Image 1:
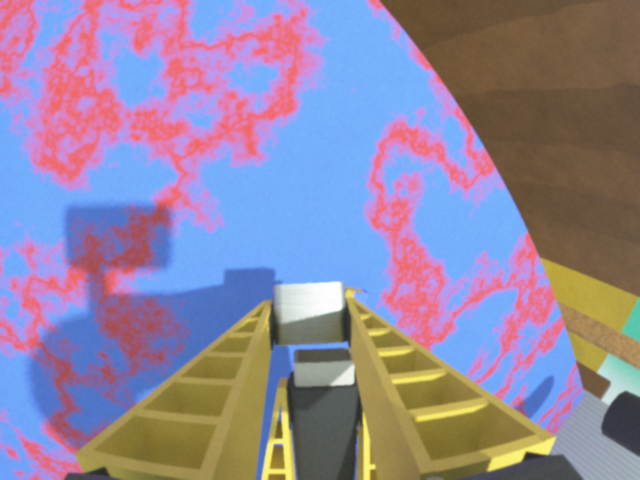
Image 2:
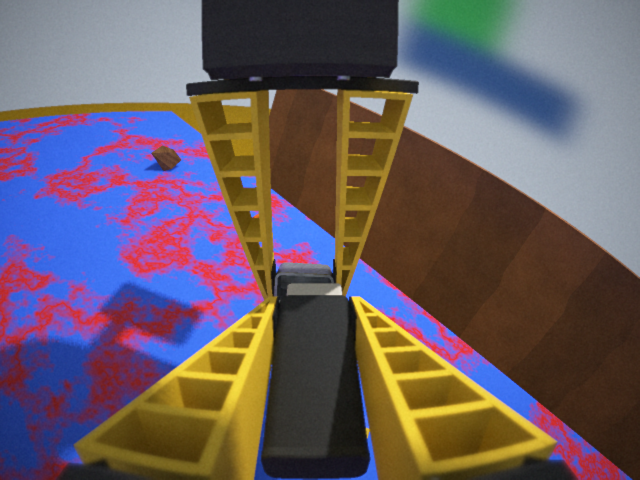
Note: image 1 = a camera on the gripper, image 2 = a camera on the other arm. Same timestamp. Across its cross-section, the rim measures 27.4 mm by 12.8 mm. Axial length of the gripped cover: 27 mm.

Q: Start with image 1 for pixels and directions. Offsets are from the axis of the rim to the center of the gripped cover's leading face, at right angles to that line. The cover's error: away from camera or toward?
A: Away from the camera.
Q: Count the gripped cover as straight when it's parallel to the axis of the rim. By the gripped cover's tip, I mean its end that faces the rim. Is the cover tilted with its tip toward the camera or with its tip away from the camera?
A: It's tilted 20° with its tip toward the camera.
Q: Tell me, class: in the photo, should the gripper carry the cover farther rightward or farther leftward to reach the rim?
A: It should carry it farther rightward.
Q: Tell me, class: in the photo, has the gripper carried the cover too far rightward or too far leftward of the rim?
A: It has carried it too far leftward.
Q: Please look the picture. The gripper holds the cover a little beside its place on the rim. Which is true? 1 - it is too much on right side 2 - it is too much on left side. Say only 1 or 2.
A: 2
